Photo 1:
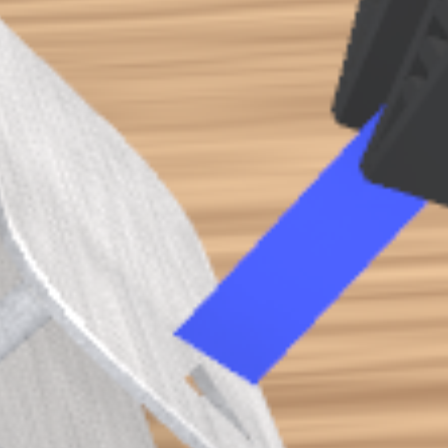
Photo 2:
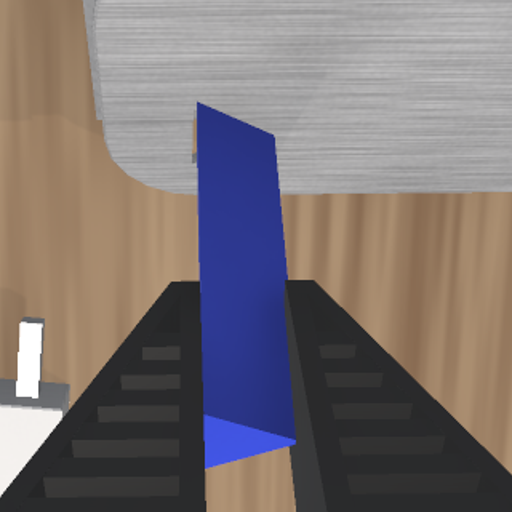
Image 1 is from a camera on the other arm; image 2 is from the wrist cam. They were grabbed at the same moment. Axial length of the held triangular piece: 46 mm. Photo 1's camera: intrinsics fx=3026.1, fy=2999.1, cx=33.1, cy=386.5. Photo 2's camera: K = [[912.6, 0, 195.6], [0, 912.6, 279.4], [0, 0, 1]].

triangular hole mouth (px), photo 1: (213, 395)
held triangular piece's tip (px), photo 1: (208, 343)
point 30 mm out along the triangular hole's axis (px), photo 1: (420, 225)
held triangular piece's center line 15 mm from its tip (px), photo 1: (297, 247)
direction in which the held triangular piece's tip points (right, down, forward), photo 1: [-0.63, 0.70, 0.34]
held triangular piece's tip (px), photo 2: (222, 135)
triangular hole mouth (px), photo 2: (217, 137)
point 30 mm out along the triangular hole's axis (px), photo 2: (227, 327)
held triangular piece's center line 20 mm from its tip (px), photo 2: (227, 249)
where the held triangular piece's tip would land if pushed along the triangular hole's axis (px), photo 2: (221, 113)
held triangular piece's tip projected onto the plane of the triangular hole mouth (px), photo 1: (181, 365)
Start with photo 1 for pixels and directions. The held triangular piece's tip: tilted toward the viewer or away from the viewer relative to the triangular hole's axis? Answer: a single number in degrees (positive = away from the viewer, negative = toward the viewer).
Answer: 5.6
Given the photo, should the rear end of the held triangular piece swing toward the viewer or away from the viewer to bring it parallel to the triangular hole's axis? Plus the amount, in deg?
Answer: away, 5.6°
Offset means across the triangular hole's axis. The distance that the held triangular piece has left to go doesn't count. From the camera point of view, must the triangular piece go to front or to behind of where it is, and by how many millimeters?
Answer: To behind, 3 mm
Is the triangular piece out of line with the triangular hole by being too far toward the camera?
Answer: Yes
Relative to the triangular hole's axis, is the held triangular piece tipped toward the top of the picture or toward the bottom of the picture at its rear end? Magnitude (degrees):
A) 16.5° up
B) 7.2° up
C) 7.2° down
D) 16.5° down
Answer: B
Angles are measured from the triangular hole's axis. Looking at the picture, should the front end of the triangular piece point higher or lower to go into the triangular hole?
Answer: higher
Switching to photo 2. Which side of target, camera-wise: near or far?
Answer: Near.
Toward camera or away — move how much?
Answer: 5 mm away from the camera.
